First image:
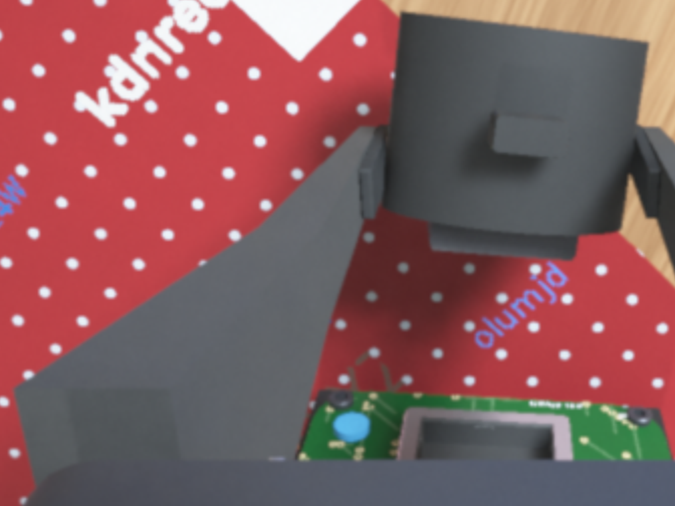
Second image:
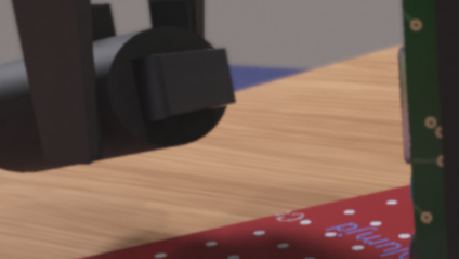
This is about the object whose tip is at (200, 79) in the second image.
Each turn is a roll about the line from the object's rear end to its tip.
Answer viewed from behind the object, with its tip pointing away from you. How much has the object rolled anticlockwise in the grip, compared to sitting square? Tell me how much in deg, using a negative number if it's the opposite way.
8
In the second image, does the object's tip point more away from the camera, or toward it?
toward
